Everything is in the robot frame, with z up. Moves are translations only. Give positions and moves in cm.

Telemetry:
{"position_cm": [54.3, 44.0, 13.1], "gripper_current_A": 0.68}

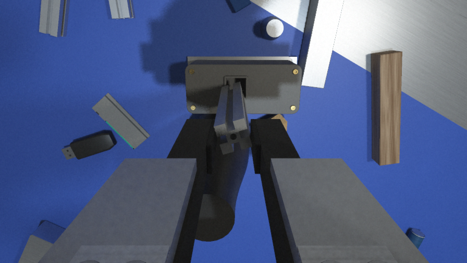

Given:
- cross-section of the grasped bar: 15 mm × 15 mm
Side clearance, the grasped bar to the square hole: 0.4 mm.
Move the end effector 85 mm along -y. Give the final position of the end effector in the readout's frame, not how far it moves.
[54.3, 35.5, 13.1]
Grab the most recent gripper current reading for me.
0.68 A
